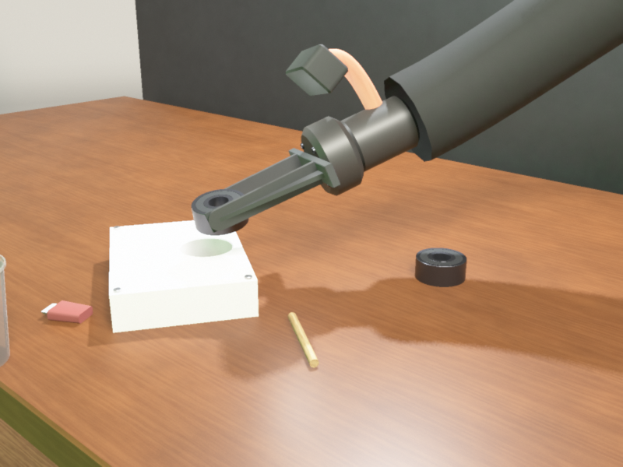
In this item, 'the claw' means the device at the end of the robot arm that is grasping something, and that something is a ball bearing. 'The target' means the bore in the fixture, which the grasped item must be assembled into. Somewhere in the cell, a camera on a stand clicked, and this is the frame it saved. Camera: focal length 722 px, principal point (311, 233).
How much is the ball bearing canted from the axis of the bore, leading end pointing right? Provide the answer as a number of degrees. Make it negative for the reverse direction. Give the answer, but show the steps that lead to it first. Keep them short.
Leading end at (222, 221)
10 mm back along its center line: (220, 210)
If it were straight, that would be at (221, 209)
The difference has a component of 1.6 px left
At about 1.34 px/mm, that's 1.6 / 1.34 = 1.2 mm
Its tail end leans asin(1.2 / 10) = 7° that way, so its leading end points right
Answer: 7
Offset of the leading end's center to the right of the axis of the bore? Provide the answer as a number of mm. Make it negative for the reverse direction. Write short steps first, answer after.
Leading end at (222, 221), bore at (206, 246)
Gap along the axis ≈ 27.8 mm
Pushed straight in, it lands at (223, 255)
Its miss has a component of 16.9 px right
Scale that way ≈ 1.29 px/mm
Offset = 16.9 / 1.29 = 13.1 mm
Answer: 13.1
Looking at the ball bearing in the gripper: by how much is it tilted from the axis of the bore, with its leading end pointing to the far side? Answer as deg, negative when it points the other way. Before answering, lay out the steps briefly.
If it were straight, the ball bearing would be seen about 71° from end-on
It's seen about 61° from end-on
Its tail end leans 71 - 61 = 10° to the near side, so its leading end points to the far side
Answer: 10
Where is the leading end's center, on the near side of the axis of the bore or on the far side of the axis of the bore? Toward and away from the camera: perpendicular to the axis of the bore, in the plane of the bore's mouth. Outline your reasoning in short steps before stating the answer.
Leading end at (222, 221), bore at (206, 246)
Gap along the axis ≈ 27.8 mm
Pushed straight in, it lands at (223, 255)
Its miss has a component of 10.0 px to the near side
Scale that way ≈ 0.47 px/mm
Offset = 10.0 / 0.47 = 21.3 mm
Answer: Near side
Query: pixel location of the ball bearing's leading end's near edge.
(223, 235)
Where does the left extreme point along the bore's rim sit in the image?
(179, 248)
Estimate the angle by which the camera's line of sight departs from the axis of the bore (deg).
69 deg
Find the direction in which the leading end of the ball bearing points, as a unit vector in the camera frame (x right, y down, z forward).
[0.09, 0.86, 0.51]
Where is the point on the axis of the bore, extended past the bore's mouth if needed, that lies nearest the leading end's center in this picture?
(204, 213)
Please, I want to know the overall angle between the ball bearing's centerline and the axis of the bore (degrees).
12 deg
